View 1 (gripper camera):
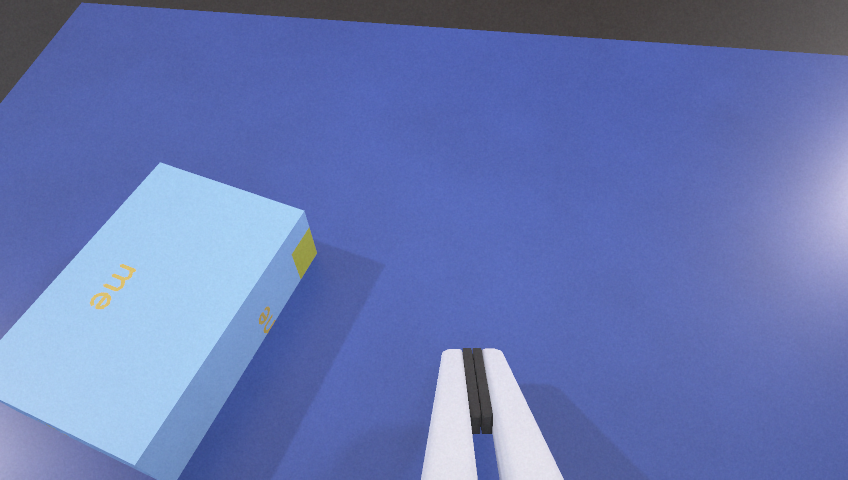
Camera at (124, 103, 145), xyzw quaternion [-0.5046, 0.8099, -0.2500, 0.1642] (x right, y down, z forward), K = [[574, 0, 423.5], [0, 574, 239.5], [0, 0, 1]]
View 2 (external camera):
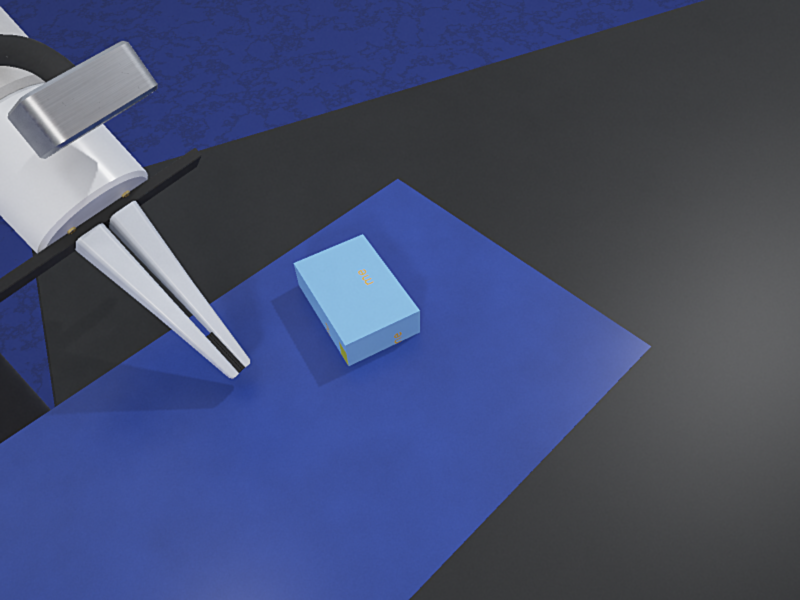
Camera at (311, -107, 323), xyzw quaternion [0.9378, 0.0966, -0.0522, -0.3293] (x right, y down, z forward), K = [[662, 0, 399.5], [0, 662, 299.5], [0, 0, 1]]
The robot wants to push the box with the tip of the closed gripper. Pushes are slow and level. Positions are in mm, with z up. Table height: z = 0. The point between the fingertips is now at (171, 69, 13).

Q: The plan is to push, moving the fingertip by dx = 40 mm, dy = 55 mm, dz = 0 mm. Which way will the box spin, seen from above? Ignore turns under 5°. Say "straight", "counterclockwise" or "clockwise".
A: straight
